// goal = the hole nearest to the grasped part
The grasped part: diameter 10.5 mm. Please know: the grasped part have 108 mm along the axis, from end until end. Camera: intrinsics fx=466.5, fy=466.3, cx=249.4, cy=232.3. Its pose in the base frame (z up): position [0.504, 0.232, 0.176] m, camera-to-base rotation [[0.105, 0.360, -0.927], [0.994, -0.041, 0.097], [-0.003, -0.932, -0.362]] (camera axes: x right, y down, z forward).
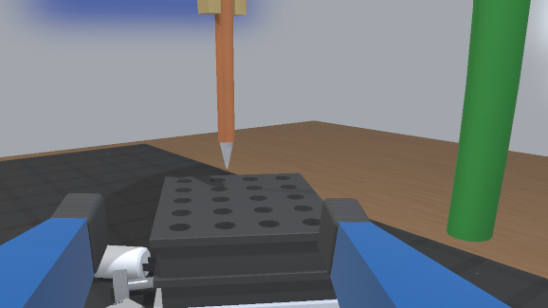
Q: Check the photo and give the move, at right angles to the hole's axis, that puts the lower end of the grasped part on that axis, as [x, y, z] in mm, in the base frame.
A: [-0.1, -5.4, 0.0]
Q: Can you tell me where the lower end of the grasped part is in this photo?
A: (227, 168)
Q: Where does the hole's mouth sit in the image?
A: (219, 189)
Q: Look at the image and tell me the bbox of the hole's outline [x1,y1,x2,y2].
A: [210, 186, 227, 191]
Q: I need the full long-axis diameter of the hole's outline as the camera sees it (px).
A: 17
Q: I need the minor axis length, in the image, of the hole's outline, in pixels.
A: 5
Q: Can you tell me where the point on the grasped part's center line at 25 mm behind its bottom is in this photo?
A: (226, 129)
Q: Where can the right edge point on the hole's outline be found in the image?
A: (227, 188)
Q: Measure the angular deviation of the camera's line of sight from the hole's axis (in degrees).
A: 74
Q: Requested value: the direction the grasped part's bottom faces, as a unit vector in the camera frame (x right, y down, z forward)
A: [0.00, 0.93, 0.36]
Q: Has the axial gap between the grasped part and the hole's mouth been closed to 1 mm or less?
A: no
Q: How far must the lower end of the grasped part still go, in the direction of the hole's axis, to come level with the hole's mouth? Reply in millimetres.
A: 13.5 mm
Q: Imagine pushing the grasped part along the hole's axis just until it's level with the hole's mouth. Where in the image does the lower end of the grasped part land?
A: (227, 188)
